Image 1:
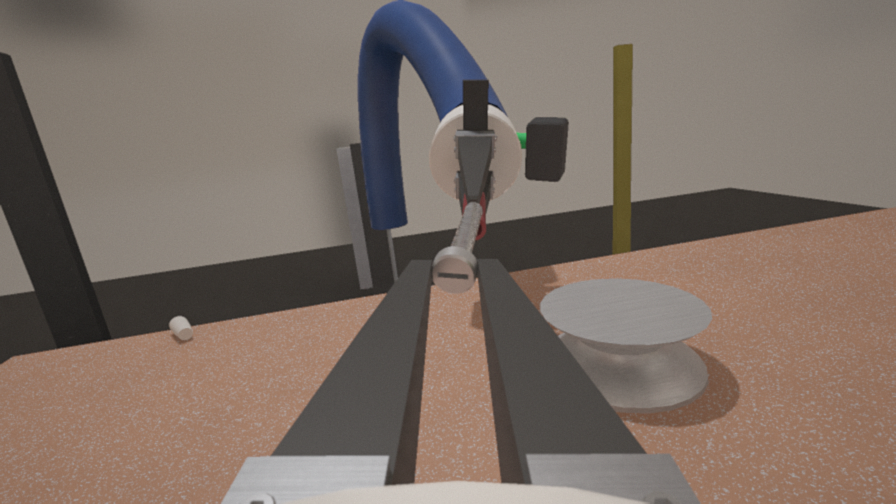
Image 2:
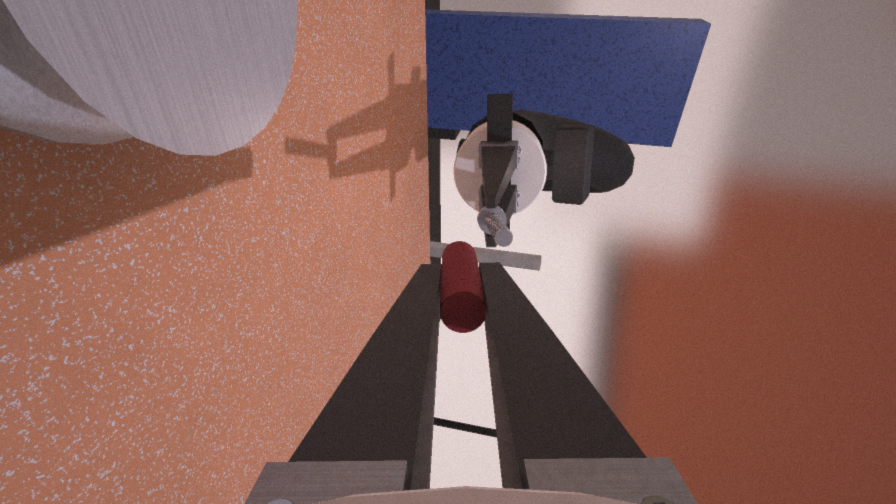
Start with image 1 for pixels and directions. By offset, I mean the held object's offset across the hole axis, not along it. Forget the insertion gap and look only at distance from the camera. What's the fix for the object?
Move it away from the camera.
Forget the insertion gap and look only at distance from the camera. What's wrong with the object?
Too close to the camera.
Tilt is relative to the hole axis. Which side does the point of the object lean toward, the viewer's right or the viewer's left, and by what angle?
The viewer's right, 6.4°
